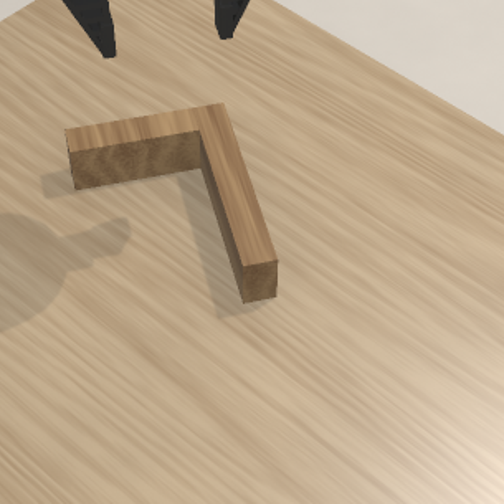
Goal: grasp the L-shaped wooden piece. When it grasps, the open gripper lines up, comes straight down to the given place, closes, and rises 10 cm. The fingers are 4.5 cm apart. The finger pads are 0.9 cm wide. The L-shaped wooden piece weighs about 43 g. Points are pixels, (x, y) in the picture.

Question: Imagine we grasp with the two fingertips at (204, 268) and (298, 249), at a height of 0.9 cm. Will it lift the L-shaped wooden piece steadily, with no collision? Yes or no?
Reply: Yes
